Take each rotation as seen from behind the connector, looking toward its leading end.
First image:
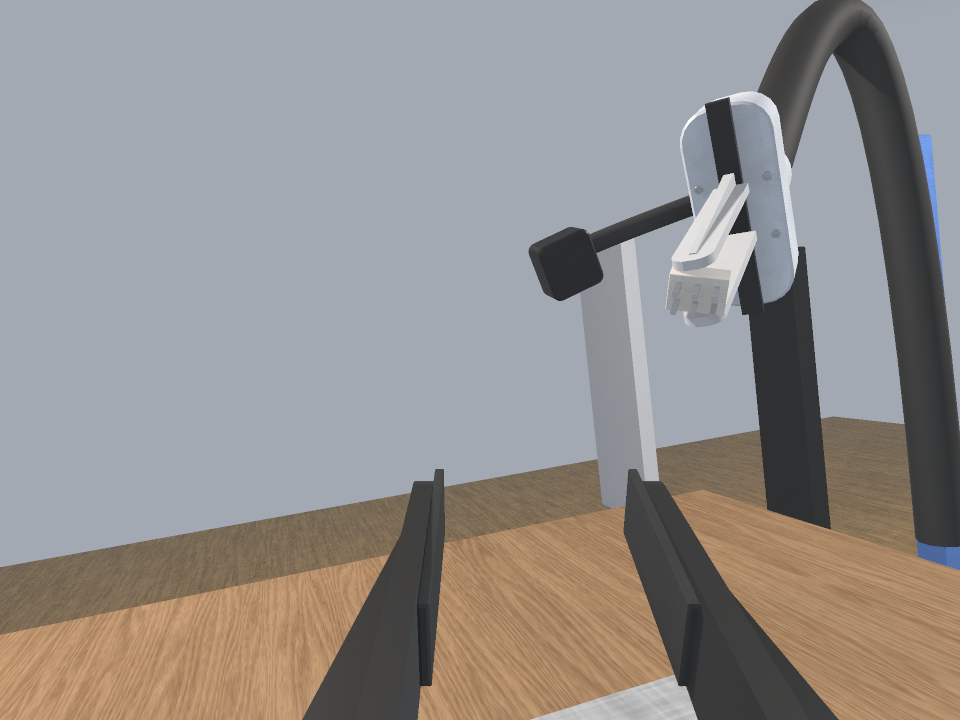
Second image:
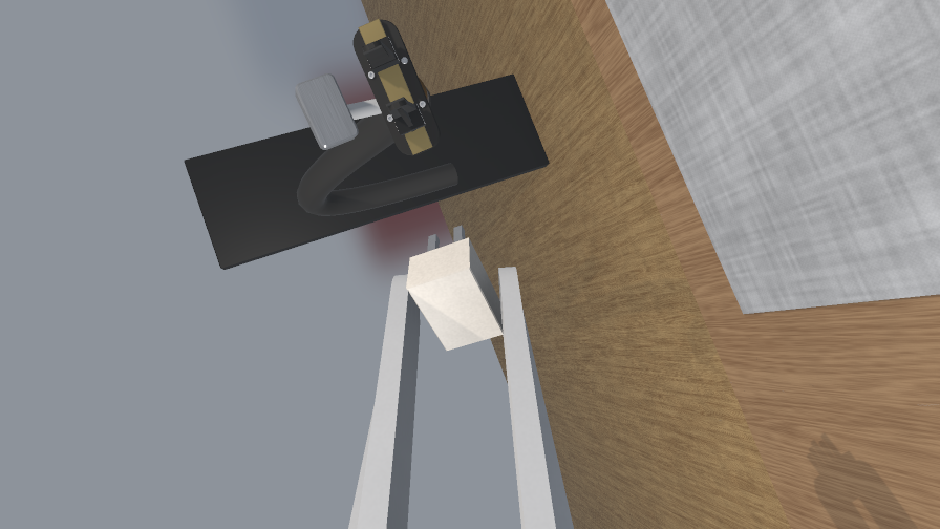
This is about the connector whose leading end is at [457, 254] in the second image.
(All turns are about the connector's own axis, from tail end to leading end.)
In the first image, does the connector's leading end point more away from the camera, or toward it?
toward

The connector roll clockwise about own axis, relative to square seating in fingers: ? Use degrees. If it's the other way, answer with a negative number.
-17
